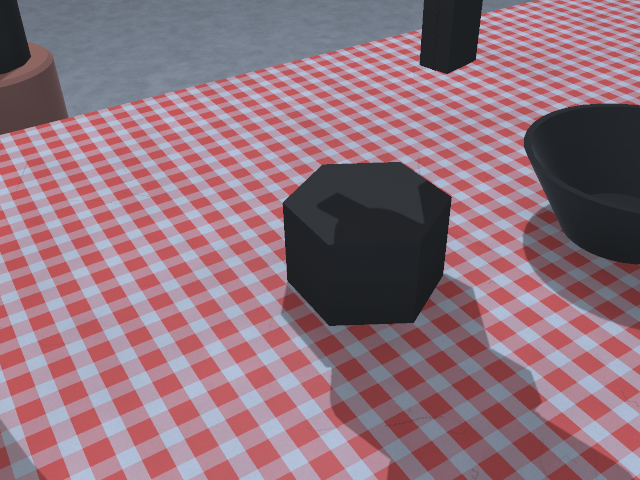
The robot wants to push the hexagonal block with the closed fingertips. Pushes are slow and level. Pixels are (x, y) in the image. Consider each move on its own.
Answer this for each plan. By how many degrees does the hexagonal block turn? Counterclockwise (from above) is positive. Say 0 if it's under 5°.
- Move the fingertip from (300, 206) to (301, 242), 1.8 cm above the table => 22
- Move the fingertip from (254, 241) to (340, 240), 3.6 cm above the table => 20
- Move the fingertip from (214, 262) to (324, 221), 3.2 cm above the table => -6
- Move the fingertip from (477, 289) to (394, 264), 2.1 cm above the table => -17
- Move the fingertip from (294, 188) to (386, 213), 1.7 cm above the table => -28
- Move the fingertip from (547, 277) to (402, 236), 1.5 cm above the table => 19
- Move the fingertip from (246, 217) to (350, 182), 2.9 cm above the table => -23
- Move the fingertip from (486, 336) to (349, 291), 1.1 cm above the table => -29
